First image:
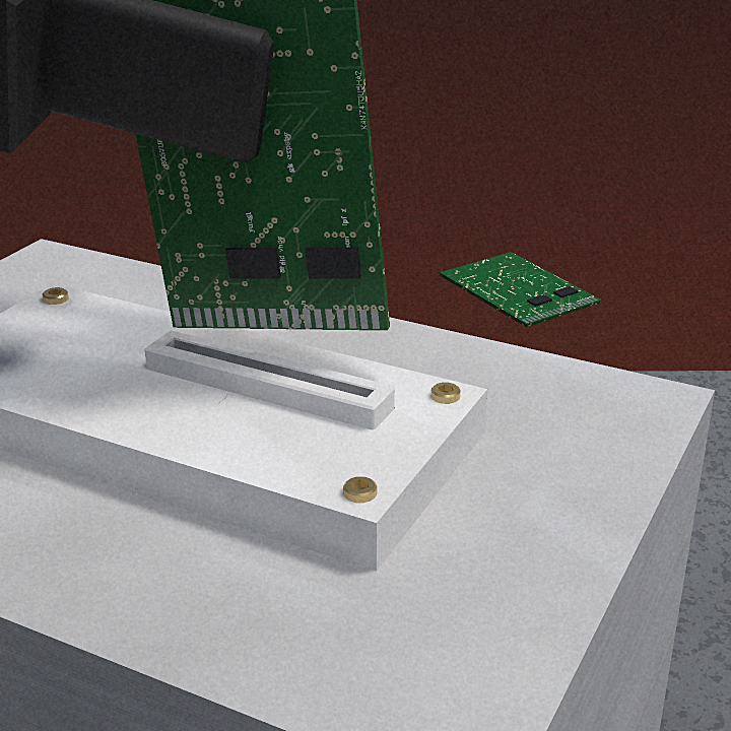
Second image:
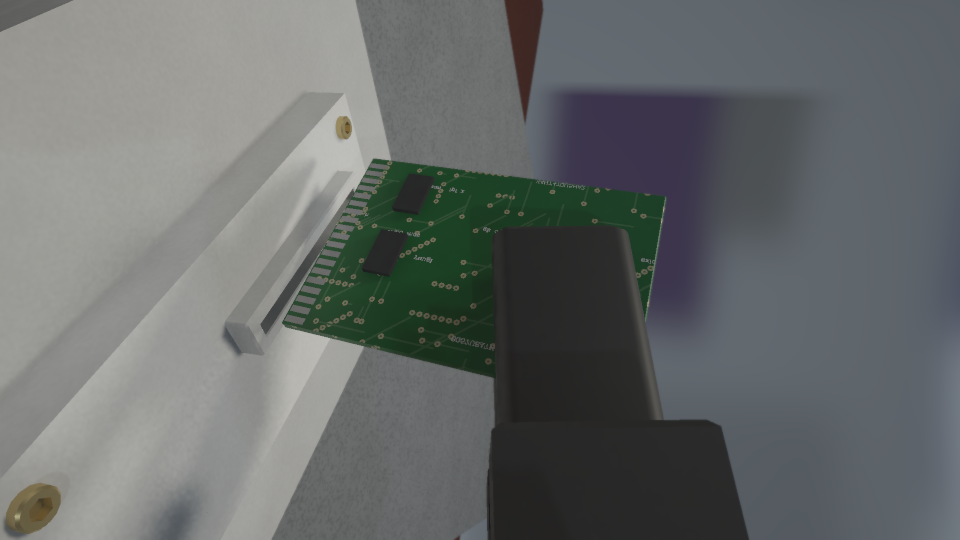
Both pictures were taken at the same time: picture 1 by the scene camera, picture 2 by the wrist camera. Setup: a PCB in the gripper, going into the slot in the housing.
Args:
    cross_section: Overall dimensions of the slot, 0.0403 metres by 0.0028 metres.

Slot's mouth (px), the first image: x=265, y=366
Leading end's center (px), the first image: x=279, y=327
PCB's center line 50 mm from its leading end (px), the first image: x=235, y=34
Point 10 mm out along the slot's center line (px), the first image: x=262, y=314
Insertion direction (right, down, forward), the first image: [0.01, 0.87, 0.49]
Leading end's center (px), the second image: x=332, y=235
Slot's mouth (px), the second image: x=315, y=252
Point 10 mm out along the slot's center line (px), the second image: x=362, y=257
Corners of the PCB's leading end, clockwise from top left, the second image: x=372, y=158, x=374, y=164, x=285, y=326, x=281, y=322
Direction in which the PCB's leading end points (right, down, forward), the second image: [-0.94, -0.17, 0.28]
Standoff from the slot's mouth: 5.1 mm
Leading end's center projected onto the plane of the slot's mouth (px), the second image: x=308, y=232
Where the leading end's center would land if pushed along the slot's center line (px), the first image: x=280, y=353
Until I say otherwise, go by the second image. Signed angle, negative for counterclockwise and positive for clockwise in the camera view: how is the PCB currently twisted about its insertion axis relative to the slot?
-13°
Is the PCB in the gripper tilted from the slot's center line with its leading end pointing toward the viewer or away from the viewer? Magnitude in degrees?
Away, 4°
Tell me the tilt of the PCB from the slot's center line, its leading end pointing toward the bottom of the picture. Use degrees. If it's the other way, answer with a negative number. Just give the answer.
-4
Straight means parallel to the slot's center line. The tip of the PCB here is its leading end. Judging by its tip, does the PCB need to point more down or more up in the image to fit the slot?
down
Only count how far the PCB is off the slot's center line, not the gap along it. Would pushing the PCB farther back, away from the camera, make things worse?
No
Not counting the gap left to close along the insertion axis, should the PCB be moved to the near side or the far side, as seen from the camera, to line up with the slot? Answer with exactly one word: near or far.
far
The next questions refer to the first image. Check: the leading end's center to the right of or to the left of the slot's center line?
Right
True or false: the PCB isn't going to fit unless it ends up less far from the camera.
True
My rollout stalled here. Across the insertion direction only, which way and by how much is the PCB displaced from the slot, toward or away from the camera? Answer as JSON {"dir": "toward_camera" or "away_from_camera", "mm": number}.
{"dir": "away_from_camera", "mm": 4.2}
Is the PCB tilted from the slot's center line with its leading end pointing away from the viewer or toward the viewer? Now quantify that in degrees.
Toward, 3°
